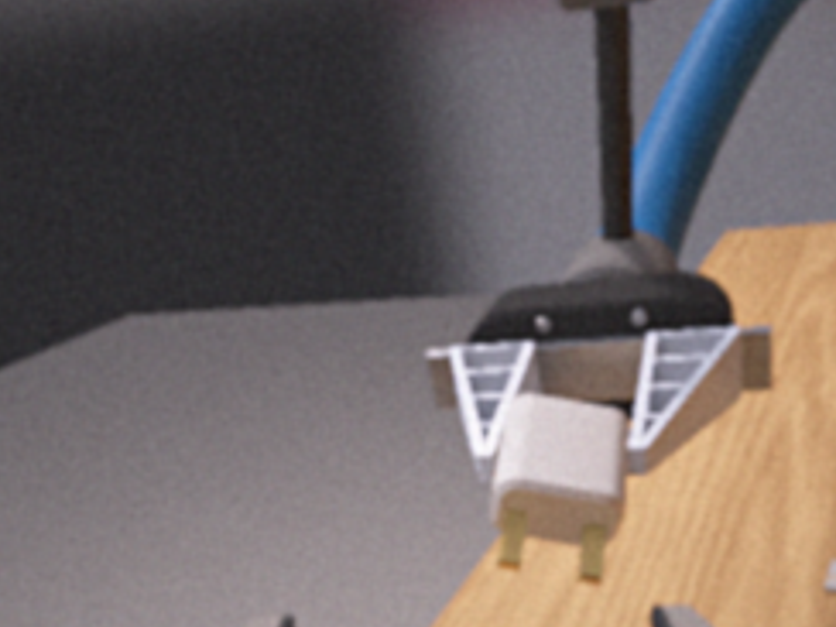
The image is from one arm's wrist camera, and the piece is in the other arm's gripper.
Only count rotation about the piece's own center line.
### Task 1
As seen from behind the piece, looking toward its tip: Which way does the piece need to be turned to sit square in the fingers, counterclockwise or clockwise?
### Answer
clockwise
